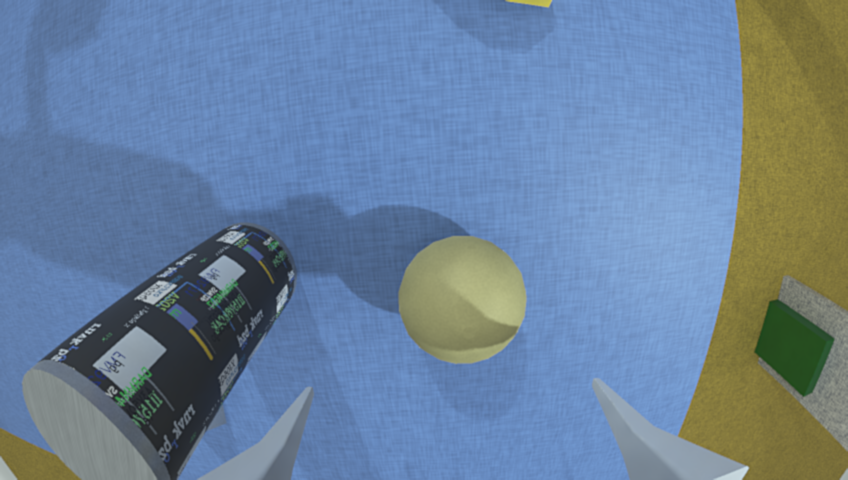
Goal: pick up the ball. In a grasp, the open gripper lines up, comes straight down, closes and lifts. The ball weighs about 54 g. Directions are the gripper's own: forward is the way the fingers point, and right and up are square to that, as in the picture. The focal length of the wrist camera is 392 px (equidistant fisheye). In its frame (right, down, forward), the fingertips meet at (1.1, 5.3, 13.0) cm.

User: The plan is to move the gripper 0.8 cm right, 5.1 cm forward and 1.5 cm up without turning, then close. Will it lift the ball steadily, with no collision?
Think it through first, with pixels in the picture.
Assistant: Open fingertips: (353, 293) and (574, 288)
Their height above the table: 2.3 cm
Way in: clear.
The fingers overlap it by 3.2 cm from their tips.
Width at the pads: 5.4 cm
Once gripped, the pads press on it head-on.
Weight: about 54 g
Center of mass: (462, 299), 0.2 cm horizontally from the middle of where it's gripped
The pads can hold that.
Answer: Yes
